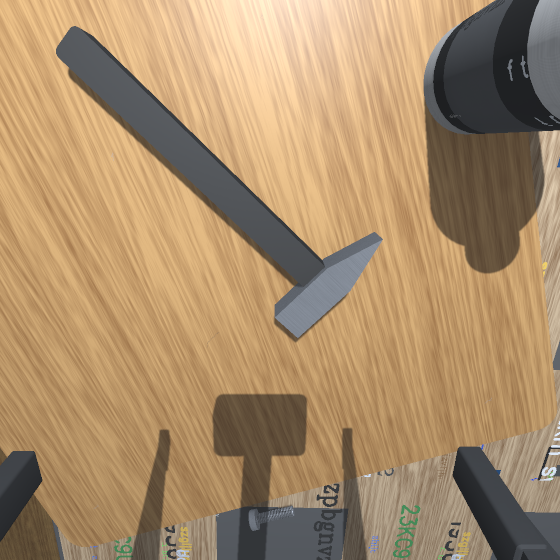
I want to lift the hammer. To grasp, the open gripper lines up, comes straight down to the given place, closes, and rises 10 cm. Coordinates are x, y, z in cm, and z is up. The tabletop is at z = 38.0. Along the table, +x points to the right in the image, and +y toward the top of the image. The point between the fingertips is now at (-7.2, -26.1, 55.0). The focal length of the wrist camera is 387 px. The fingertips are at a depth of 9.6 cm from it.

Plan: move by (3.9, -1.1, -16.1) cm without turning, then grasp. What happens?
It's held firmly, and lifts cleanly.

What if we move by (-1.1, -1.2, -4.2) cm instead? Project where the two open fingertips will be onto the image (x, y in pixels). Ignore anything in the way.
(81, 399) and (367, 397)

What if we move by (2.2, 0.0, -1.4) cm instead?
(148, 425) and (510, 422)

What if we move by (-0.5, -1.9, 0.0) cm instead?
(36, 522) and (425, 517)

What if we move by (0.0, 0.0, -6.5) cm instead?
(131, 339) and (384, 337)
